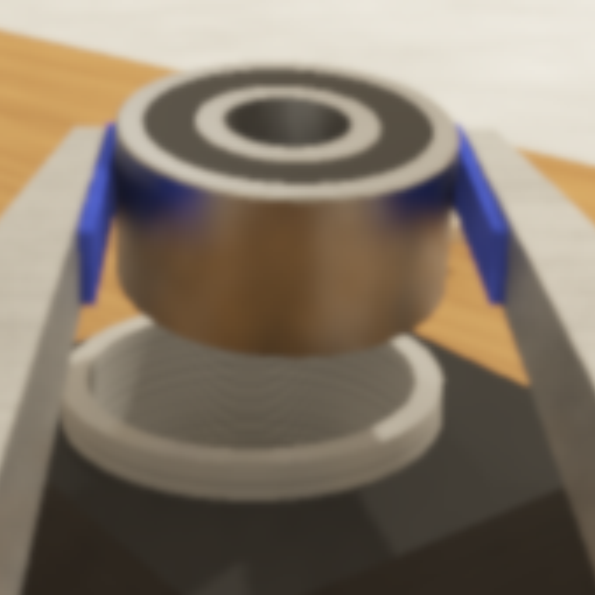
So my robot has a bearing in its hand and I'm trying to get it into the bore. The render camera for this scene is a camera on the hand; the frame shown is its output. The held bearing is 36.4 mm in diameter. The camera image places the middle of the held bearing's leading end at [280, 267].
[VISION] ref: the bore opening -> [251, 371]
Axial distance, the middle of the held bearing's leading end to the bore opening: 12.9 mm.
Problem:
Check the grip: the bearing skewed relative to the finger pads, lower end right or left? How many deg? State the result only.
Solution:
2° left
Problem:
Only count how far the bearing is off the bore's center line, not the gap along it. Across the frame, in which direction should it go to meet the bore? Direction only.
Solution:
left
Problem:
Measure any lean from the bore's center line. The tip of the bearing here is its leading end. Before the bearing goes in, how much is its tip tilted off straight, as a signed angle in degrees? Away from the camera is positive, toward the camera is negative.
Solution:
+9°
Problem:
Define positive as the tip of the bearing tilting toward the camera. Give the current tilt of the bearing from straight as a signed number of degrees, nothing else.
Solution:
-9
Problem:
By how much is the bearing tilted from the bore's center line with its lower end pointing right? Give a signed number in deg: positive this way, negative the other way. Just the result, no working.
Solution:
-2
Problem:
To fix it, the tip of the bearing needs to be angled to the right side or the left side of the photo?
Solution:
It needs to be angled to the right side.
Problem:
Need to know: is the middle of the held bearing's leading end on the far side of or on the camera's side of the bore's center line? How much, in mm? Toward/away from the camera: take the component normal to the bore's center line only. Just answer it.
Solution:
1.2 mm to the camera's side
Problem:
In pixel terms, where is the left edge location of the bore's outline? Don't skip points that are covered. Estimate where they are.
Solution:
[87, 370]
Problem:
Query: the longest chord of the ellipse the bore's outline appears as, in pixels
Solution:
329
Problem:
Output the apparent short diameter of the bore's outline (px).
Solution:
139
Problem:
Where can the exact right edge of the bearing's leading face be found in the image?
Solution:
[445, 273]
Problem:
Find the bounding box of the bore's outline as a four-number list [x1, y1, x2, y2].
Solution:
[87, 309, 415, 449]
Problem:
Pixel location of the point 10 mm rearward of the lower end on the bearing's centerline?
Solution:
[284, 185]
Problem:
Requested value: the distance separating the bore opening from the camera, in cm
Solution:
16.5 cm
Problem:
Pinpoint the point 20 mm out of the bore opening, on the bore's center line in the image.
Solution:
[251, 201]
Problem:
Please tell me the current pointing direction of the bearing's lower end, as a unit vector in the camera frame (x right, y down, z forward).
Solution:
[-0.03, 0.94, 0.35]
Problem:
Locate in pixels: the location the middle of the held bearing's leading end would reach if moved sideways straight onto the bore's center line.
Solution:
[251, 263]
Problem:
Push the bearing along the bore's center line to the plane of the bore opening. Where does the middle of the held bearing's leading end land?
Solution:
[280, 376]
